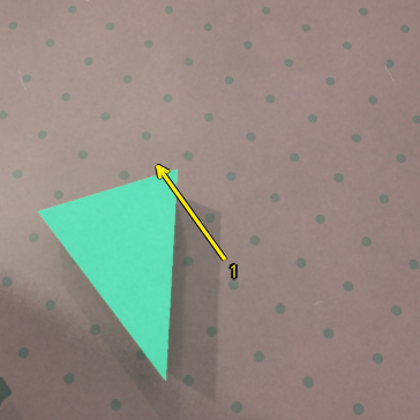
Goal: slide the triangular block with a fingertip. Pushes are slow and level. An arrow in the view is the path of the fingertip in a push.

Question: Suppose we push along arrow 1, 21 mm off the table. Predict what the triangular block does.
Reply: It slides, and turns counterclockwise by about 15° (seen from above).
